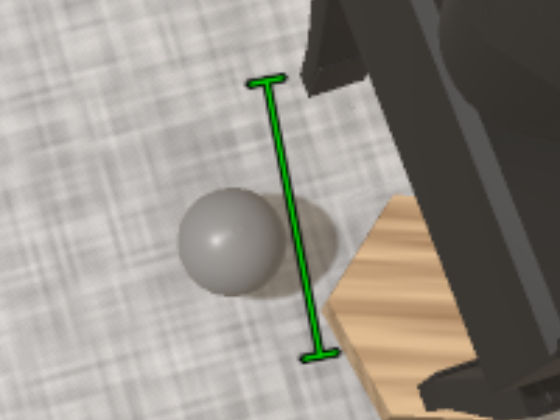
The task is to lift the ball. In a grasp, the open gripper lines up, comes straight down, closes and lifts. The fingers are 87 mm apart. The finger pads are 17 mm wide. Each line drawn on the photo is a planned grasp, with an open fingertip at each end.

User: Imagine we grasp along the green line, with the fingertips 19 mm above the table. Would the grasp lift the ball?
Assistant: No
